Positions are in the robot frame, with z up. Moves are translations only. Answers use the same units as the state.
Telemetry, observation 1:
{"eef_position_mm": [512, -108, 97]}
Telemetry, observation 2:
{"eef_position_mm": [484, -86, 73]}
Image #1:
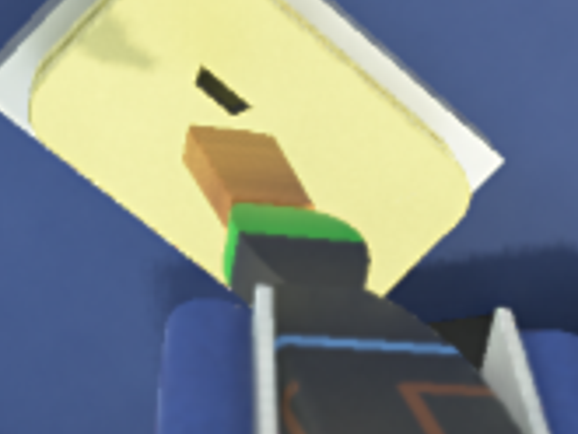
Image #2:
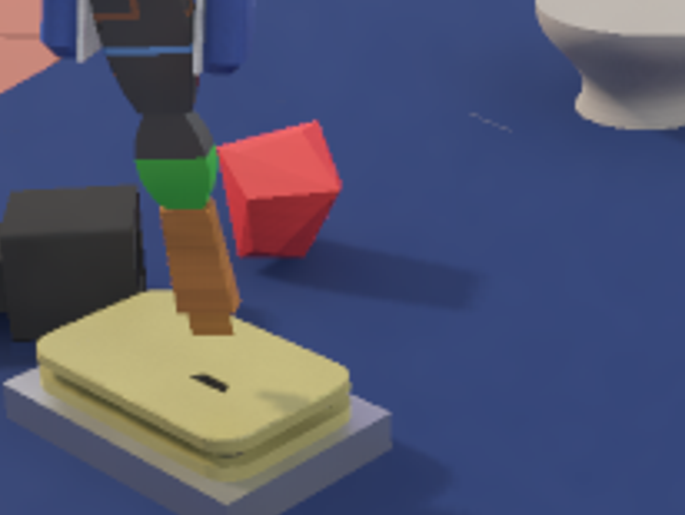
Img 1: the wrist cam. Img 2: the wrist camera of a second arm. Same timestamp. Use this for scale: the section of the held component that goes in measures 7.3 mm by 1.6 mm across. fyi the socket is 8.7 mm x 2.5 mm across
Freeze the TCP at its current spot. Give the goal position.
[484, -86, 73]
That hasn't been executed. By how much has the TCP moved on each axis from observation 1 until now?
[-28, 22, -24]
